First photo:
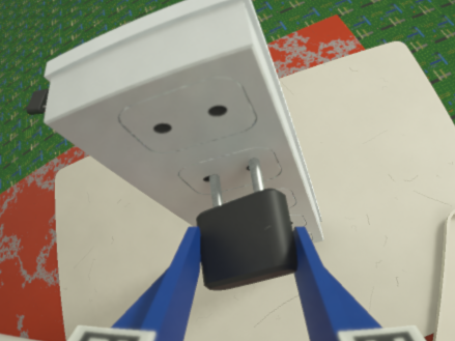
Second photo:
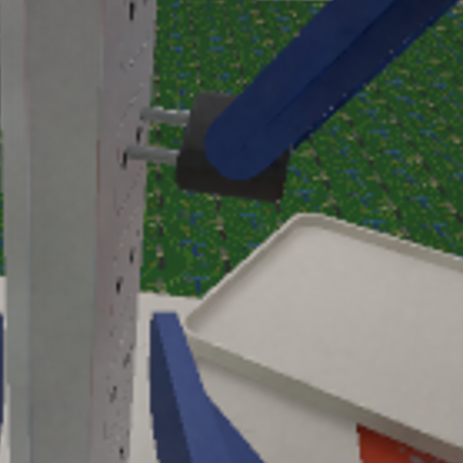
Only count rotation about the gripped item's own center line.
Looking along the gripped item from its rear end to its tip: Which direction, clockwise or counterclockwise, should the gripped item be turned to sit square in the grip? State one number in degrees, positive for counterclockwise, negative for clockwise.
-30

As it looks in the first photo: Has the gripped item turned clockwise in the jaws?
no
